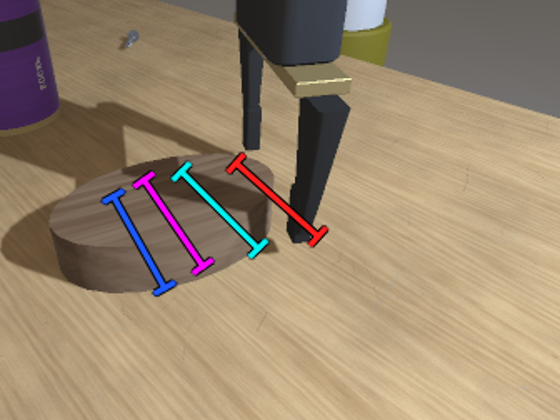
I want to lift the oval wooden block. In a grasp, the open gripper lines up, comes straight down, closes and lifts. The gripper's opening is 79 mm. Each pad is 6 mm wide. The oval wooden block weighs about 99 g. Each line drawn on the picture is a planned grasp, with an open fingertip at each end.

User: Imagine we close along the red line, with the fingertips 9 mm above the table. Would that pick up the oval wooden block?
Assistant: No.
